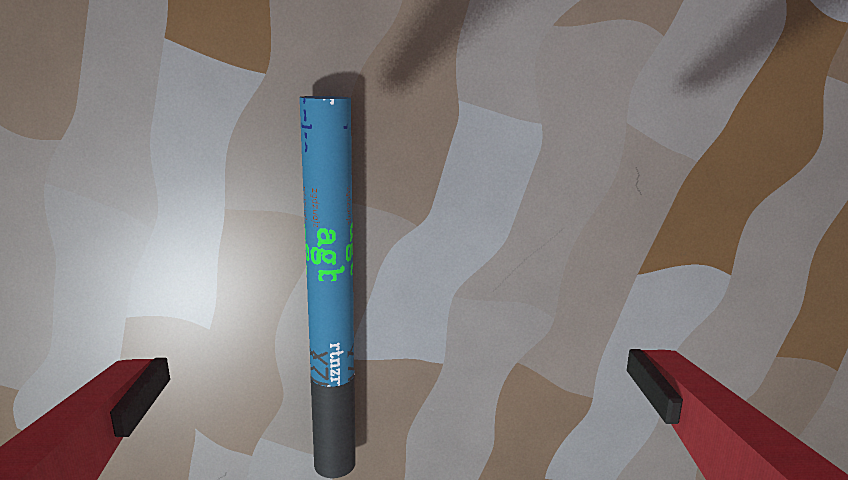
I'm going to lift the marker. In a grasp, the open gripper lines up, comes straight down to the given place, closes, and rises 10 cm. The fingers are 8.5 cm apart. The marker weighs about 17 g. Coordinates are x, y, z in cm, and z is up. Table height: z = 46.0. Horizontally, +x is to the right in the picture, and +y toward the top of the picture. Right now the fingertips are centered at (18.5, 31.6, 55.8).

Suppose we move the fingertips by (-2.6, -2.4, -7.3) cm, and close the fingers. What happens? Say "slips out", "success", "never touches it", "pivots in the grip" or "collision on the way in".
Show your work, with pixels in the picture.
Open fingertips: (187, 316) and (451, 312)
Their height above the table: 2.5 cm
Way in: clear.
Between the pads: nothing. They close 0.9 cm short of it.
Answer: never touches it

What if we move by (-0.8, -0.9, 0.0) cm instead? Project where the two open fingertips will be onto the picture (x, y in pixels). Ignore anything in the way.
(131, 409) and (579, 399)

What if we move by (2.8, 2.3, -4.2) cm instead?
(342, 192) and (682, 190)
